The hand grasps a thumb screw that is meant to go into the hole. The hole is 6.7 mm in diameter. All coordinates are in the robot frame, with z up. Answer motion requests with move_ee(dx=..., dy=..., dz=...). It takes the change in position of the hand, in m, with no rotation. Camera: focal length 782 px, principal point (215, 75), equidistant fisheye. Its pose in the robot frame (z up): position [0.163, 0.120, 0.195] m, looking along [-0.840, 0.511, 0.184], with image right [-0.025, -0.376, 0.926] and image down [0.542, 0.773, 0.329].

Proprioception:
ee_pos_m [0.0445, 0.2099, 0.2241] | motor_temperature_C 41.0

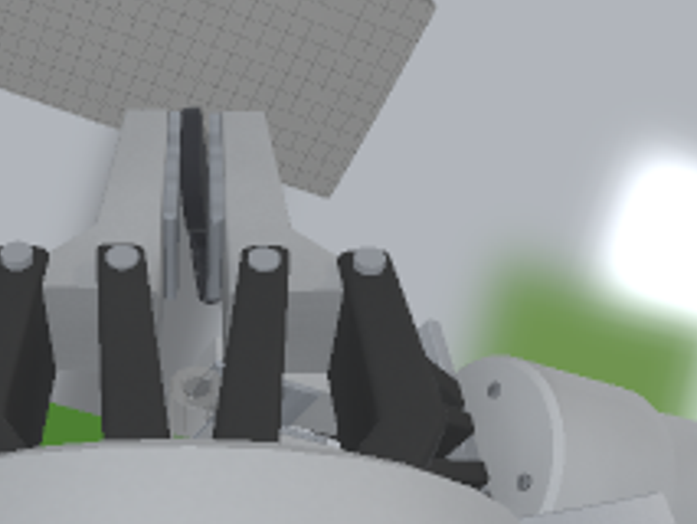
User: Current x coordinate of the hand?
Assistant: 0.0445
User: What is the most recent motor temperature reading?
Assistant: 41.0 C
